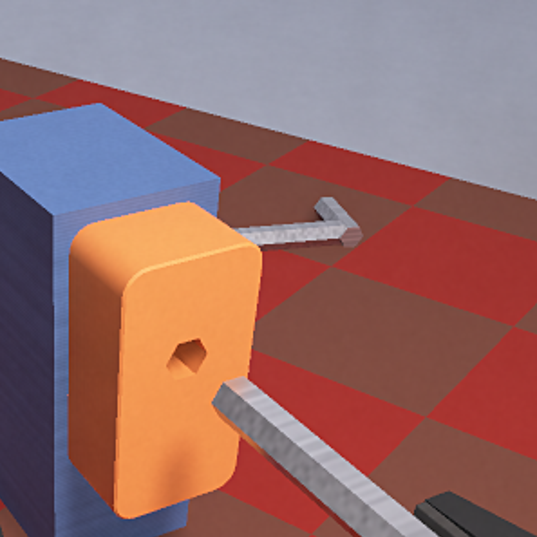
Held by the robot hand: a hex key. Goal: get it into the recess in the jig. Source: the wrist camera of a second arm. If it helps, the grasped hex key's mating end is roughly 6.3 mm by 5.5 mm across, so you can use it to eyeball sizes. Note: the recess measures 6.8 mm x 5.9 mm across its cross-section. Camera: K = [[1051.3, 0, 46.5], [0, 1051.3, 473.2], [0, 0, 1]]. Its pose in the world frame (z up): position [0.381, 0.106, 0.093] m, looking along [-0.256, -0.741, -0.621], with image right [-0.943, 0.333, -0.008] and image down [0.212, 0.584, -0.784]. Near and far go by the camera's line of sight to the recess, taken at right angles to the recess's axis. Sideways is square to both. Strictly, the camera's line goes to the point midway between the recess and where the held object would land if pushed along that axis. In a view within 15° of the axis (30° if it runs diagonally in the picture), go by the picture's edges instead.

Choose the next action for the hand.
It's lined up and straight, so slide it straight in.
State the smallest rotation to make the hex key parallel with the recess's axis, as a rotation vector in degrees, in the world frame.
[0, 0, 0]
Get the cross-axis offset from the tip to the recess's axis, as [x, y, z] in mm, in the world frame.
[0.2, 0.0, -0.1]
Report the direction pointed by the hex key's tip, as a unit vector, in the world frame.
[0.13, -0.99, 0.00]
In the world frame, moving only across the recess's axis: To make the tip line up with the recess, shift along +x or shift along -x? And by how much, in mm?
+x, 0.2 mm
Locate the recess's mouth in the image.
[187, 359]
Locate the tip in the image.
[229, 395]
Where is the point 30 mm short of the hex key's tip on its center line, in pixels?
[386, 529]
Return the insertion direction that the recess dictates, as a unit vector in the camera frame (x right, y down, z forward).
[-0.45, -0.55, 0.70]
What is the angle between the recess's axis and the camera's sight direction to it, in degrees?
46°
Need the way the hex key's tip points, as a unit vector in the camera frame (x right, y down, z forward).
[-0.45, -0.55, 0.70]
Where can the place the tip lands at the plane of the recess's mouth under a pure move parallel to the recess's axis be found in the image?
[187, 358]
